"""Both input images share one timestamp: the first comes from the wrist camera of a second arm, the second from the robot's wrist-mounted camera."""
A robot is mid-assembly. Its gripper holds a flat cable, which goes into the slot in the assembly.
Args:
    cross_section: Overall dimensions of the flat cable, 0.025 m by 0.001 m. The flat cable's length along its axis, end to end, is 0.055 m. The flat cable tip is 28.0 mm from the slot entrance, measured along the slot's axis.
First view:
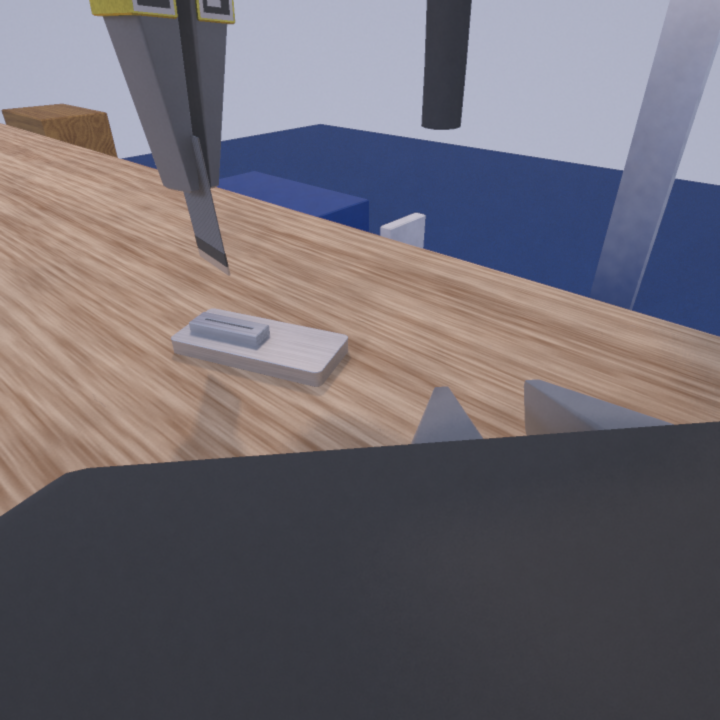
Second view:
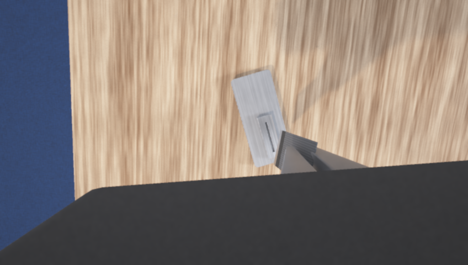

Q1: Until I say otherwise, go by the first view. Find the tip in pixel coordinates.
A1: (214, 265)
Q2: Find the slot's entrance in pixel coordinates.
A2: (228, 323)
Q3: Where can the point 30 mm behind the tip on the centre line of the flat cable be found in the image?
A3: (197, 197)
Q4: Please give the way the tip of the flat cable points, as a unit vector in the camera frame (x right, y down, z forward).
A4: [0.04, 0.77, 0.63]
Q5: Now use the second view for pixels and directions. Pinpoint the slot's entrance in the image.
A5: (269, 137)
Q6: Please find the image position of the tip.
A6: (277, 147)
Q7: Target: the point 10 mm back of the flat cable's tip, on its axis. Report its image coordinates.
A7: (282, 150)
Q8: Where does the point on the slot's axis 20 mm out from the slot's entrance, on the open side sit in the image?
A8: (274, 141)
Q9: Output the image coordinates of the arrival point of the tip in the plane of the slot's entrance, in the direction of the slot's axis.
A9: (270, 140)
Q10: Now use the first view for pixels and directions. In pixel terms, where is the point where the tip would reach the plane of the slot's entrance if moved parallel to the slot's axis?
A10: (224, 322)
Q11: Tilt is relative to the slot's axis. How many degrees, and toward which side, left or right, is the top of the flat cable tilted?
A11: 4.0 degrees, left
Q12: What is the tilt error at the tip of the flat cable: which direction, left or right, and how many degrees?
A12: Right, 4.0°
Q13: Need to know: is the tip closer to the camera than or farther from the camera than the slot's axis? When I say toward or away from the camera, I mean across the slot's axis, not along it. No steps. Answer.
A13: farther
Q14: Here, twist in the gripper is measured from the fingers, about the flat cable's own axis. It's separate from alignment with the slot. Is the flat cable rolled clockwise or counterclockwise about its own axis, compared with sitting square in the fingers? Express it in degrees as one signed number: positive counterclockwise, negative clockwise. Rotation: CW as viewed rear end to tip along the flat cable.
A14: -15.4
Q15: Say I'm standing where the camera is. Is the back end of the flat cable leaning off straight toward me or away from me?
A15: Toward
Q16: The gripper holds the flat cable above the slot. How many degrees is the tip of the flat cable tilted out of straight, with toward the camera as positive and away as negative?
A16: -5.1°
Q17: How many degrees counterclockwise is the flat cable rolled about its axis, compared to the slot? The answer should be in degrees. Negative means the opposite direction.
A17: -27.0
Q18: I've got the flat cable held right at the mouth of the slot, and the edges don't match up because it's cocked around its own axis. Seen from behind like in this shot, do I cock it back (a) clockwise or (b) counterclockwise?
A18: b
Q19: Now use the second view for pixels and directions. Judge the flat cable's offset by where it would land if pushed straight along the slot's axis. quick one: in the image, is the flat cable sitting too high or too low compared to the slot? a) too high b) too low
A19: b
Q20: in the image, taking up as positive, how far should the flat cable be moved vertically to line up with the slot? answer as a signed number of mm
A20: +2.3 mm
